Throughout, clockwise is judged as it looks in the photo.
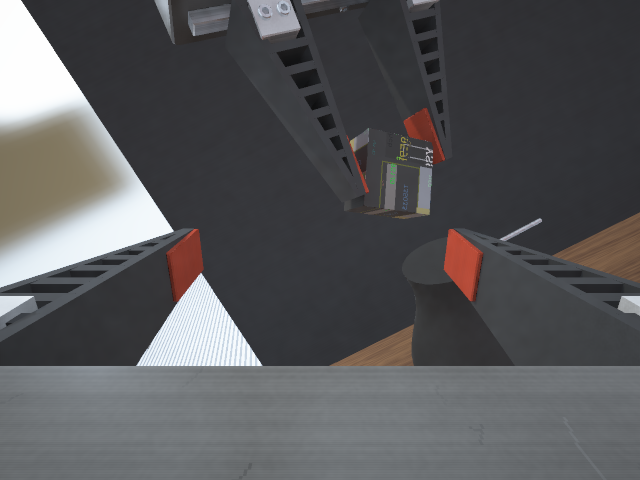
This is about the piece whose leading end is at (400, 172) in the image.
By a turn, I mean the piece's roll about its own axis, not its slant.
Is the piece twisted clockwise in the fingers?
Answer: yes
